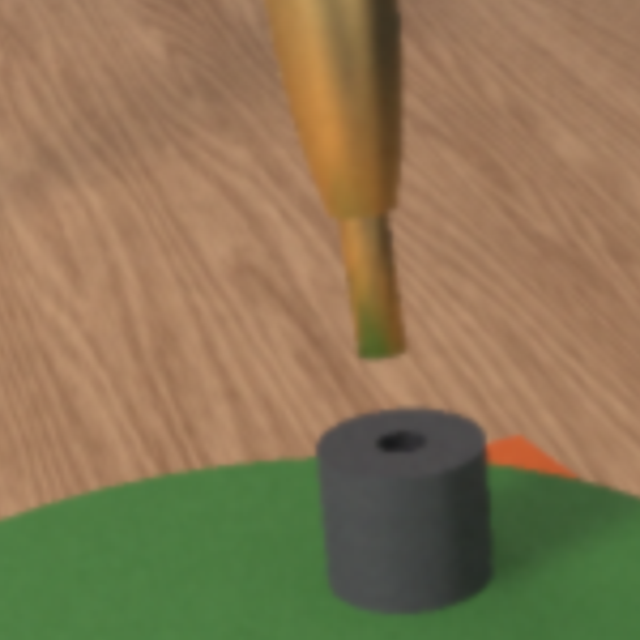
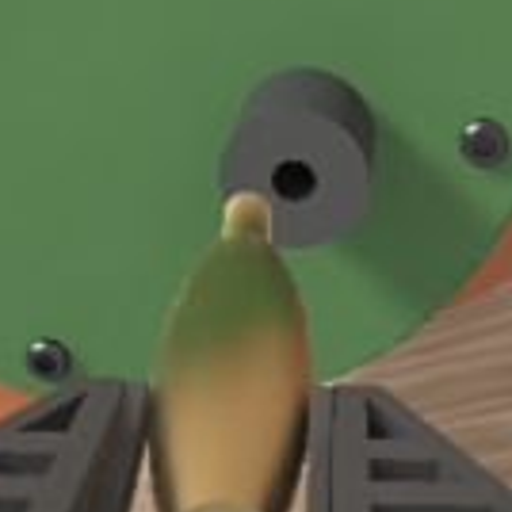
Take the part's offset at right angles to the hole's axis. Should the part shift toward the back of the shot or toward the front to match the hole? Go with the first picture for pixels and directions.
Toward the back
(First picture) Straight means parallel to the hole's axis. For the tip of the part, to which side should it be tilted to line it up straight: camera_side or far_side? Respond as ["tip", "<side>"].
["tip", "far_side"]
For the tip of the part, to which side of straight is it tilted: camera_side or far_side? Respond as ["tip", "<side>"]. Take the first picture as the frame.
["tip", "camera_side"]
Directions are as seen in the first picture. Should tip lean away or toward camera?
away
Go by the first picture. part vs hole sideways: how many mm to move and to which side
1.3 mm, right
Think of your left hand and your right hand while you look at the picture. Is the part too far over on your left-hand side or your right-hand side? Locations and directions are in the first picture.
It's too far over on the left-hand side.
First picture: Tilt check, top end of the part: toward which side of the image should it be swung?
Right
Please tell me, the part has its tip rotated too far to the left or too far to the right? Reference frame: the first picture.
Too far to the right.
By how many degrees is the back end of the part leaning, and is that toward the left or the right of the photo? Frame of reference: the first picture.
4°, toward the left.
